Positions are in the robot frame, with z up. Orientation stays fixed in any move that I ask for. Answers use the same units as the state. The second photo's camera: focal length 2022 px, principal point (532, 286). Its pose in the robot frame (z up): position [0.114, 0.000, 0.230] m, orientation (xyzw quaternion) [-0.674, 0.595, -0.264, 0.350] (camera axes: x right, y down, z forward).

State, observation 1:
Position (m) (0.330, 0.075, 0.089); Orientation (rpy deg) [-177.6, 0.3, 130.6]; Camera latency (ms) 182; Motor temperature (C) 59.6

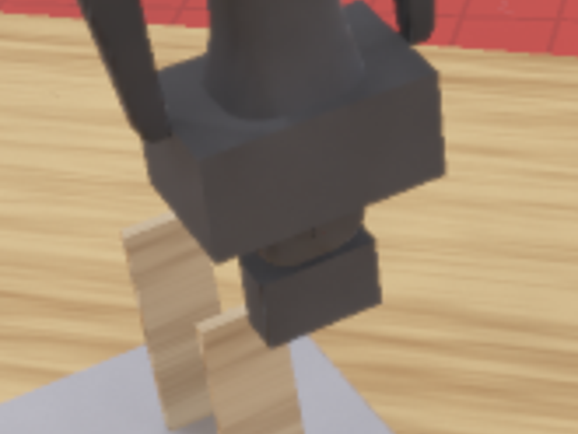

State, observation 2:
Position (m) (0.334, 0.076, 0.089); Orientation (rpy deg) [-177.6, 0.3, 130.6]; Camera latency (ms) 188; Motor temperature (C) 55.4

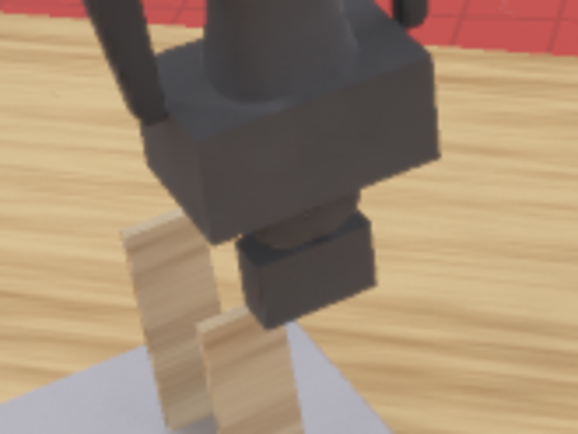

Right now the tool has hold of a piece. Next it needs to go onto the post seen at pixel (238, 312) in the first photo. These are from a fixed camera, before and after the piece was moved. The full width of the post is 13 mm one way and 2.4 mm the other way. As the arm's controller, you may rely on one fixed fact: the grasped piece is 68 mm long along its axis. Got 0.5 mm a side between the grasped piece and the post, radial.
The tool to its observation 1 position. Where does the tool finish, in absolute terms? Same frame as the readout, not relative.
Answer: (0.330, 0.075, 0.089)
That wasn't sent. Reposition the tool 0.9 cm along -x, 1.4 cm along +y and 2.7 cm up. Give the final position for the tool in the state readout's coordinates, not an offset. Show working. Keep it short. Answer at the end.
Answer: Now at (0.334, 0.076, 0.089)
Move by (-0.009, 0.014, 0.027)
x: 0.334 - 0.009 = 0.325
y: 0.076 + 0.014 = 0.090
z: 0.089 + 0.027 = 0.116
=> (0.325, 0.090, 0.116)
